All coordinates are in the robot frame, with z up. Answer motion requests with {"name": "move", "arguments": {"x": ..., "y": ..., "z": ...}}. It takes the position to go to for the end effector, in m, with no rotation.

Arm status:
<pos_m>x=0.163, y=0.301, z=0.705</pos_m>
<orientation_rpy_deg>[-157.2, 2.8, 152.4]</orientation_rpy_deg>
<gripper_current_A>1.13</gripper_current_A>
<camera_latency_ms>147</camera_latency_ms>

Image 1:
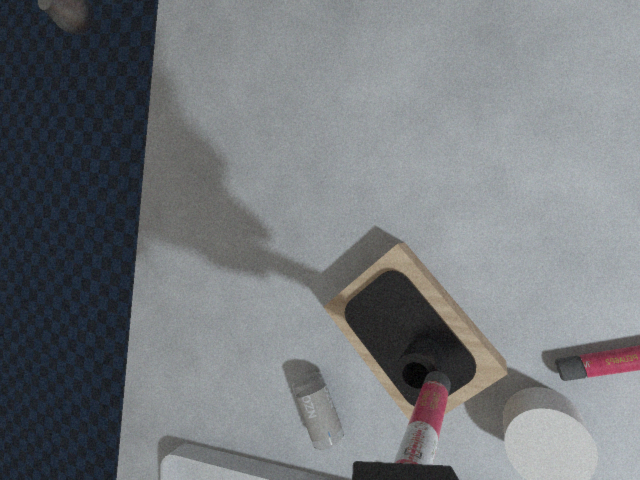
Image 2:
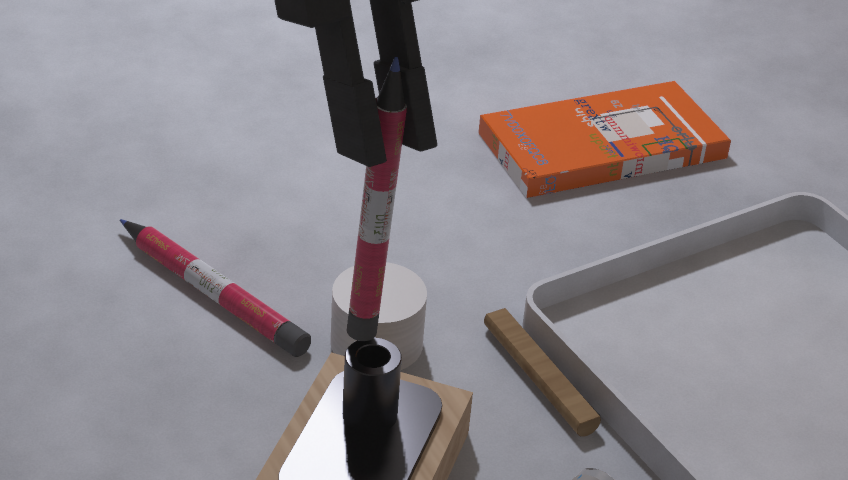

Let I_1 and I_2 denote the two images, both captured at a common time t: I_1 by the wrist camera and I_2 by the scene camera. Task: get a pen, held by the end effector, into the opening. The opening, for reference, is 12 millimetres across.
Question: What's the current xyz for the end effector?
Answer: x=0.163, y=0.301, z=0.705

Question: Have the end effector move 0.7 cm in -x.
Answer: {"name": "move", "arguments": {"x": 0.156, "y": 0.301, "z": 0.705}}

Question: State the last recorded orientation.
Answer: [-157.2, 2.8, 152.4]
